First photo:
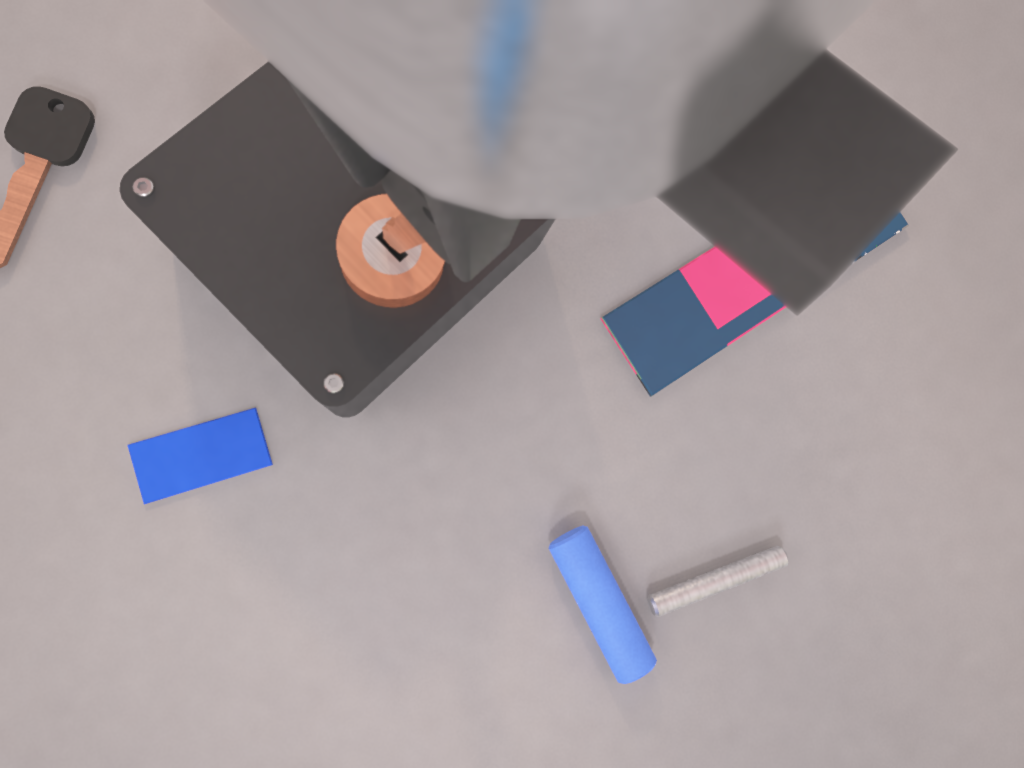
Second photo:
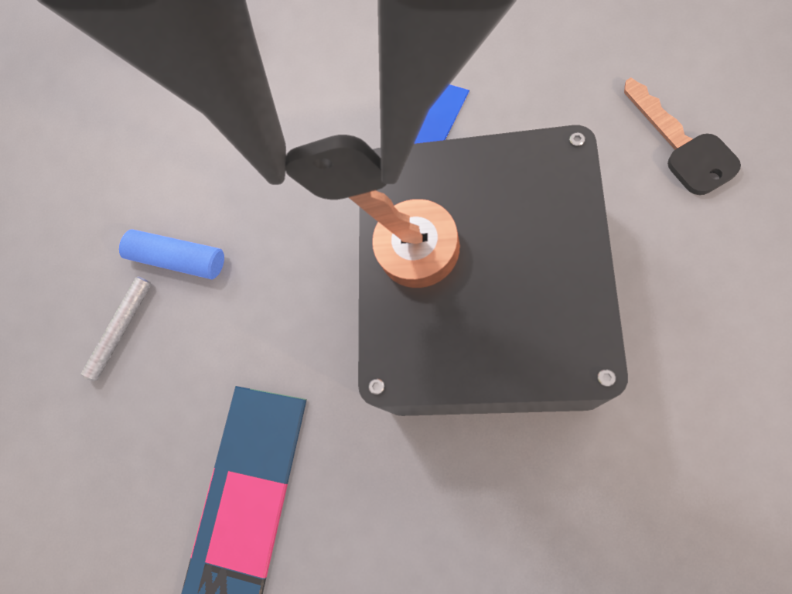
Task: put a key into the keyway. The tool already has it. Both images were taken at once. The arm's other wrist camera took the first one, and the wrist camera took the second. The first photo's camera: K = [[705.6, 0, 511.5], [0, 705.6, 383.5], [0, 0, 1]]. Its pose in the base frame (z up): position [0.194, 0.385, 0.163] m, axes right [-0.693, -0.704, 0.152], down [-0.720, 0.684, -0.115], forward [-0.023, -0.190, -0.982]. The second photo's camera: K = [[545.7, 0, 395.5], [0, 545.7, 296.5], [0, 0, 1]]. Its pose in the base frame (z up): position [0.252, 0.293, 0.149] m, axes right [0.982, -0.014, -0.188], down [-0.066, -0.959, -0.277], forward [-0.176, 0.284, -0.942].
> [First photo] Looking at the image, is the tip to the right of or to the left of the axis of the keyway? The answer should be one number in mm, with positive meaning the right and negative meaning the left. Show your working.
Tip at (390, 239), keyway at (391, 246)
Gap along the axis ≈ 0.5 mm
Pushed straight in, it lands at (390, 239)
Its miss has a component of 1.3 px to the left
Scale that way ≈ 4.53 px/mm
Offset = 1.3 / 4.53 = 0.3 mm
Final answer: -0.3
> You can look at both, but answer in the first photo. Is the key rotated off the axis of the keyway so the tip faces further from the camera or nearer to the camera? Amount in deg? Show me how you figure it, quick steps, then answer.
Tip at (390, 239)
30 mm back along its center line: (416, 223)
If it were straight, that would be at (387, 186)
The difference has a component of 34.9 px nearer to the camera
At about 5.3 px/mm, that's 34.9 / 5.3 = 6.6 mm
Its back end leans asin(6.6 / 30) = 13° that way, so its tip points further from the camera
Final answer: Further, 13 deg
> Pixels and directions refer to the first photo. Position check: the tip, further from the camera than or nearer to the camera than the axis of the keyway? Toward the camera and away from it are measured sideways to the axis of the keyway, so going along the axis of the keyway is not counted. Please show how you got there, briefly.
The first photo: tip at (390, 239), keyway at (391, 246)
The second photo: tip at (418, 239), keyway at (414, 238)
Let g be the gap along the axis, d the offset away from the first photo's camera, and s the offset to the right in the first photo
s ≈ -0.3 mm
In the first photo it looks 1.6 mm out along the axis: 0.3 g + 0.95 d = 1.6
In the second photo it looks -0.9 mm out along the axis: 0.41 g - 0.79 d - 0.46 s = -0.9
Solving: g = 0.4 mm, d = 1.5 mm
Final answer: Further
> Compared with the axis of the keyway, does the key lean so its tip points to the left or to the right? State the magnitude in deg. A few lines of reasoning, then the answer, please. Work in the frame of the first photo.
Tip at (390, 239)
30 mm back along its center line: (416, 223)
If it were straight, that would be at (387, 186)
The difference has a component of 27.0 px to the right
At about 5.54 px/mm, that's 27.0 / 5.54 = 4.9 mm
Its back end leans asin(4.9 / 30) = 9° that way, so its tip points to the left
Final answer: Left, 9 deg
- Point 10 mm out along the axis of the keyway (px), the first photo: (391, 231)
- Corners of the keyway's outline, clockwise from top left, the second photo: (400, 235), (427, 232), (428, 241), (400, 243)
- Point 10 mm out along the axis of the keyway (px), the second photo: (408, 224)
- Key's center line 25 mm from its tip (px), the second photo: (376, 203)
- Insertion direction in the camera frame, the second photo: [0.19, 0.28, 0.94]
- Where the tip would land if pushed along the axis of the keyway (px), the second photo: (419, 240)
